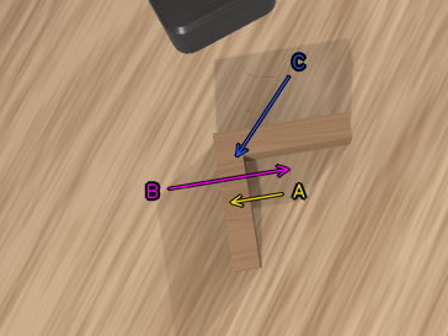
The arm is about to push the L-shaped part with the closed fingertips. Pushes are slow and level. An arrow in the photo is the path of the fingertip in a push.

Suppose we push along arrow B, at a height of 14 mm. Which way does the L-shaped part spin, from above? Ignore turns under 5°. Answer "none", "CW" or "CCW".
none
